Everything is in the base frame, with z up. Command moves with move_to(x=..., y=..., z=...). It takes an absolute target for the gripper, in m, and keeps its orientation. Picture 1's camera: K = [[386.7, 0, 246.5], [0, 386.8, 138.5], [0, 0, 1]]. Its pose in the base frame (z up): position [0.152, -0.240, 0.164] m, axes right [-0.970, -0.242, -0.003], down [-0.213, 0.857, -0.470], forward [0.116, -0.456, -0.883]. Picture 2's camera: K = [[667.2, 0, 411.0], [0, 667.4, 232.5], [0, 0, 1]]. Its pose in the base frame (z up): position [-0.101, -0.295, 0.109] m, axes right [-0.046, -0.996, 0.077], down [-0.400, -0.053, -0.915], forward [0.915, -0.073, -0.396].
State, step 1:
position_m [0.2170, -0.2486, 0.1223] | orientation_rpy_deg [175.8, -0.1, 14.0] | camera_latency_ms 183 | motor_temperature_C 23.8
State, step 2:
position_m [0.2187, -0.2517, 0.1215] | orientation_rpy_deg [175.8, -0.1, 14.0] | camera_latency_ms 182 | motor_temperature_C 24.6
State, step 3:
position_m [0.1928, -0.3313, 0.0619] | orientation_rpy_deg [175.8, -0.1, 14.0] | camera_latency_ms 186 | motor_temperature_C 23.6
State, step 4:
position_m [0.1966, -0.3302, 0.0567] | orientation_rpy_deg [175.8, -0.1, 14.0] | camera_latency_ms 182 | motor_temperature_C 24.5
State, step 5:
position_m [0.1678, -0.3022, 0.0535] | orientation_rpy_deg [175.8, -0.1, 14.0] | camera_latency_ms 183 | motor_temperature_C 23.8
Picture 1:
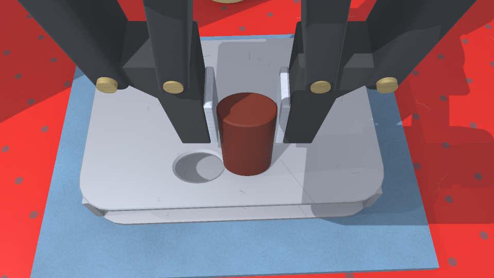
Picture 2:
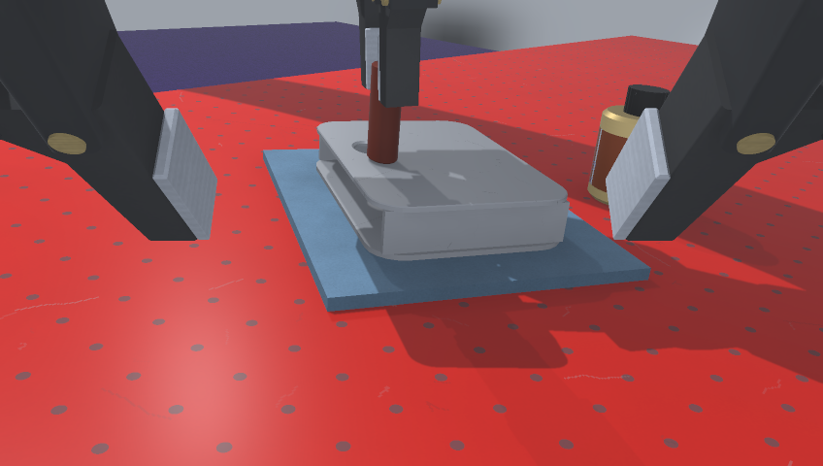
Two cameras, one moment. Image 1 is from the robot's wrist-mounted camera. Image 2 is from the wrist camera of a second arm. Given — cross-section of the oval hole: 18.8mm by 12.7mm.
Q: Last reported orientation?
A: [175.8, -0.1, 14.0]

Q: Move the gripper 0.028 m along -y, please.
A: move_to(x=0.1678, y=-0.3302, z=0.0535)

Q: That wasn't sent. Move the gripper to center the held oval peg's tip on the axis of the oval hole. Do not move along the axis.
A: move_to(x=0.1857, y=-0.2965, z=0.0535)

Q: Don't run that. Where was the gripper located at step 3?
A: [0.1928, -0.3313, 0.0619]
